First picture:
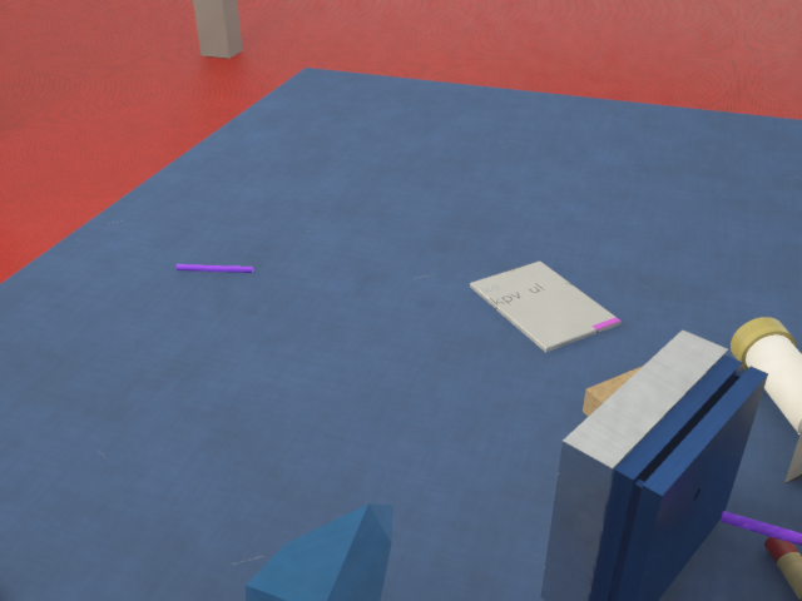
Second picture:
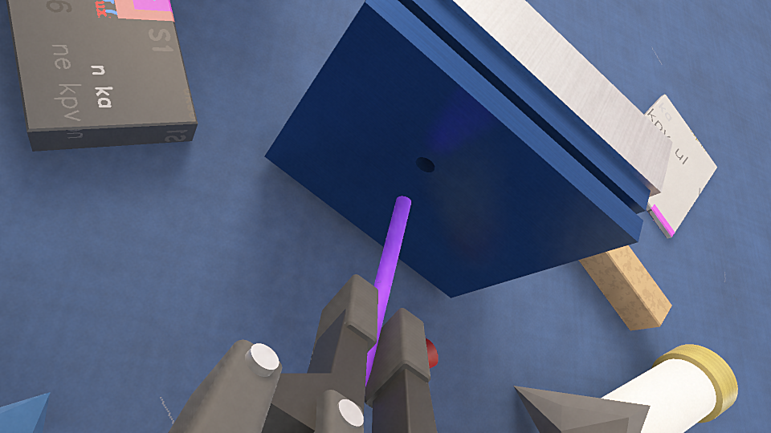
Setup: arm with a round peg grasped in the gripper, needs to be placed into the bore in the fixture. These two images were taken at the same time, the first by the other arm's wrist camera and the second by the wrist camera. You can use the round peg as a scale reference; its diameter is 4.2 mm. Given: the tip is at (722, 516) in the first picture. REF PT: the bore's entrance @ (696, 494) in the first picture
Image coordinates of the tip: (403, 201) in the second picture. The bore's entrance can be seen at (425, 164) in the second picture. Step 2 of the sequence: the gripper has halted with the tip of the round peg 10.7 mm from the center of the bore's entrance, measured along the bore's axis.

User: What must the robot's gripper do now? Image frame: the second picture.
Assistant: Tilt the round peg's rear end 13 deg left and 5 deg away from the camera, pivoting on its tip. Shift the round peg 4.9 mm towards the camera. Then slide it straight in.
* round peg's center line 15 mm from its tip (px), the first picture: (765, 529)
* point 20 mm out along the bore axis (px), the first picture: (748, 522)
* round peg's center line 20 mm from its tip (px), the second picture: (388, 262)
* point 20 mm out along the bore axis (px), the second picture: (394, 218)
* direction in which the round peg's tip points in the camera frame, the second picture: [0.21, -0.79, 0.57]
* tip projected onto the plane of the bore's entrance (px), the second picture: (419, 173)
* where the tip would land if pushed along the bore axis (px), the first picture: (695, 501)
